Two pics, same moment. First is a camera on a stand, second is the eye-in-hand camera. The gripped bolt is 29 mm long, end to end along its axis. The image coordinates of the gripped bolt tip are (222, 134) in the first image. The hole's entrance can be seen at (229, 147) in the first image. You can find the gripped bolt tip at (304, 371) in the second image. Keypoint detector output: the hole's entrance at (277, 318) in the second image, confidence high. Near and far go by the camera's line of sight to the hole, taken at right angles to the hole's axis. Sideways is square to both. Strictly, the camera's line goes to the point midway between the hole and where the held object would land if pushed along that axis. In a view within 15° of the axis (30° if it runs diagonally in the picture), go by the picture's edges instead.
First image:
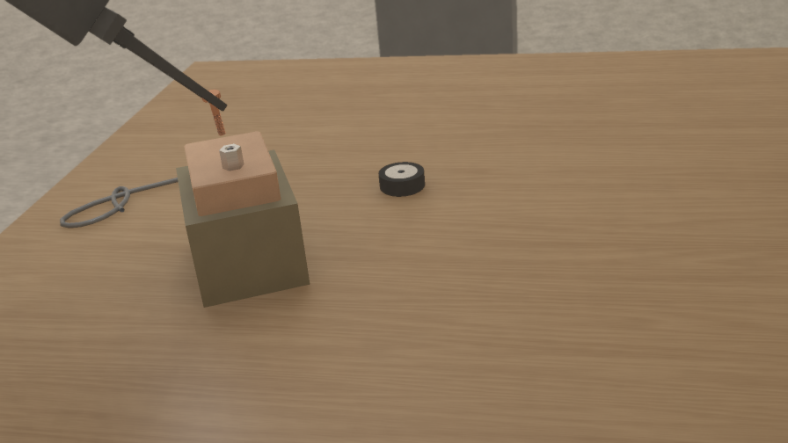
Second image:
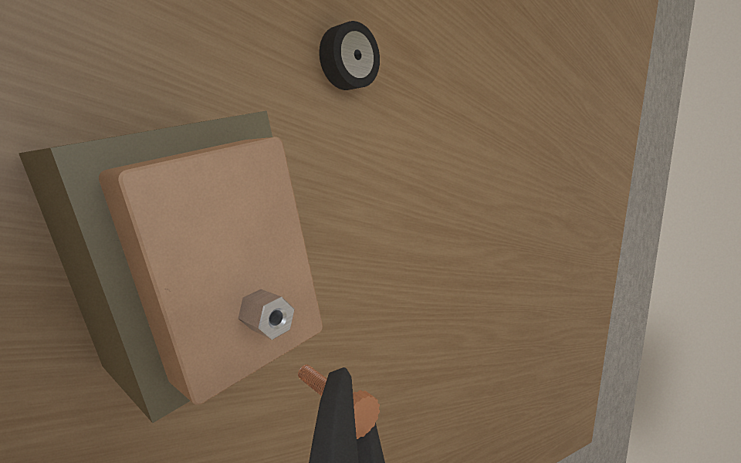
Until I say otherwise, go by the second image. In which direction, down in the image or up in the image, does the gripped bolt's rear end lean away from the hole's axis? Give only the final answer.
Down

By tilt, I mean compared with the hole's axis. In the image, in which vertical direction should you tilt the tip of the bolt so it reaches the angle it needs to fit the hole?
Down

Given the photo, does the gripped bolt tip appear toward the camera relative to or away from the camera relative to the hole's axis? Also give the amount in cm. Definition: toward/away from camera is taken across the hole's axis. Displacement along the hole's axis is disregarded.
Away, 0.71 cm

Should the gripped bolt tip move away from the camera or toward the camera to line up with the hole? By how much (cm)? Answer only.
Toward, 0.71 cm

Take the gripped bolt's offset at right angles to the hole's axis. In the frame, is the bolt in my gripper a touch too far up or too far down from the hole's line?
down

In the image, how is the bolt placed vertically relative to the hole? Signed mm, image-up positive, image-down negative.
-11.3 mm
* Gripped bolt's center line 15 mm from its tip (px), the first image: (216, 113)
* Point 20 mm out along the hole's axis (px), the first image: (224, 120)
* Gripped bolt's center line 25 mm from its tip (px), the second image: (353, 409)
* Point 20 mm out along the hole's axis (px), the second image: (313, 334)
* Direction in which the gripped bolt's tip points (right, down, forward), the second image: [-0.64, -0.19, 0.74]
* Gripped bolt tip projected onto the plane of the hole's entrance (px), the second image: (276, 356)
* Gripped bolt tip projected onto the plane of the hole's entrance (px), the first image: (226, 156)

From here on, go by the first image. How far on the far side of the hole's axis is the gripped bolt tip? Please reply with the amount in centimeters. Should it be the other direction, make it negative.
-1.29

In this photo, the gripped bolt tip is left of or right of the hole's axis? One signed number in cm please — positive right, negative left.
-0.33

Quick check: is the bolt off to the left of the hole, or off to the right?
It's off to the left.
